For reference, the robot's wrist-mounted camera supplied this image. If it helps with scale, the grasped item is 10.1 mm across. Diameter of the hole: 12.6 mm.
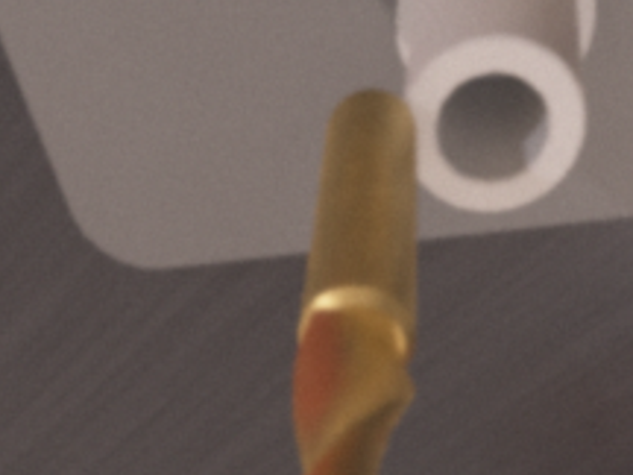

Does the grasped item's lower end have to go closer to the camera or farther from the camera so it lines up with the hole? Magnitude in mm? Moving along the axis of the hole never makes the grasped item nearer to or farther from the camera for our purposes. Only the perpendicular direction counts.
0.5 mm closer

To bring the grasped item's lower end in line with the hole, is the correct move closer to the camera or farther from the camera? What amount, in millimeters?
0.5 mm closer

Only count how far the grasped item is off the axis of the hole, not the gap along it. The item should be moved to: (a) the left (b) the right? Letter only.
b

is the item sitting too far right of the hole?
no

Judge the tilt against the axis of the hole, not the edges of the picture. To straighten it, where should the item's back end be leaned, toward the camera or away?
It should be leaned away from the camera.

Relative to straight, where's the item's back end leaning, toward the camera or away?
It's leaning toward the camera.

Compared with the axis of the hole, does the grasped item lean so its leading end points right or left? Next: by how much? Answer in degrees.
2° left

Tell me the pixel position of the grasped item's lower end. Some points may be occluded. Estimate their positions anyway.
(372, 131)

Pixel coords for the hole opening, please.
(492, 130)

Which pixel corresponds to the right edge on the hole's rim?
(549, 133)

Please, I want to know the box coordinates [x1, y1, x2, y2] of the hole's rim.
[435, 74, 549, 182]

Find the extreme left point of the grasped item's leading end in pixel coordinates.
(335, 130)

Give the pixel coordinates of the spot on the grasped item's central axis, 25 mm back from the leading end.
(364, 241)

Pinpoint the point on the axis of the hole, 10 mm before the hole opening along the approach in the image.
(491, 181)

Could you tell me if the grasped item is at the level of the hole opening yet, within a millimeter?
yes

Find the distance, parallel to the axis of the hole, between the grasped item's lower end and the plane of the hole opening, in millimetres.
0.6 mm

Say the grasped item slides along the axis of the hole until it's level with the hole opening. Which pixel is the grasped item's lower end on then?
(372, 128)
